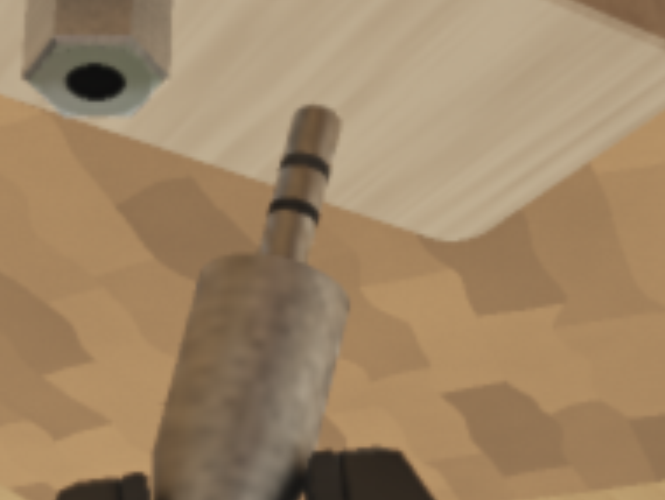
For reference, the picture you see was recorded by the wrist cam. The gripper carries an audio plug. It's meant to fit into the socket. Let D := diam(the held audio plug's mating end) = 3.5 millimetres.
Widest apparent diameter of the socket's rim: 61 px
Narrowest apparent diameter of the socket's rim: 38 px
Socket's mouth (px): [95, 82]
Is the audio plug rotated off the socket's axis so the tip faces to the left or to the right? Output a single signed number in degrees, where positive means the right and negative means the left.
12
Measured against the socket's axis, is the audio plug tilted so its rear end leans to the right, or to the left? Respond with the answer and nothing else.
Left
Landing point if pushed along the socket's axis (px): [318, 98]
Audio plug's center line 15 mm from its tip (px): [270, 306]
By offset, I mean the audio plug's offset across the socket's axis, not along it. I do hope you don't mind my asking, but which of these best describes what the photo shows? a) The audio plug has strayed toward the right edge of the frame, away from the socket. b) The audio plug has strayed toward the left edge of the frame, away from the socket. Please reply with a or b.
a
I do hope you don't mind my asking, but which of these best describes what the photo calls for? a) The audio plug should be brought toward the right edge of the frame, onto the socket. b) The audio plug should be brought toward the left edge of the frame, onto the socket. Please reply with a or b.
b
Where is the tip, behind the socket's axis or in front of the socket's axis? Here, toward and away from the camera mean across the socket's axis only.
Behind
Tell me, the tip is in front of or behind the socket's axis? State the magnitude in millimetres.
2 mm behind
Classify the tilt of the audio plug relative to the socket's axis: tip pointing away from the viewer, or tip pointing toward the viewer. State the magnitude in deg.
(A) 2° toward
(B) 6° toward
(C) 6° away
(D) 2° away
A
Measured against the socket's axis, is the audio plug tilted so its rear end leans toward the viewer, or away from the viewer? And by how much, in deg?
2° away
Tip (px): [318, 114]
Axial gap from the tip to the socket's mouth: 1 mm
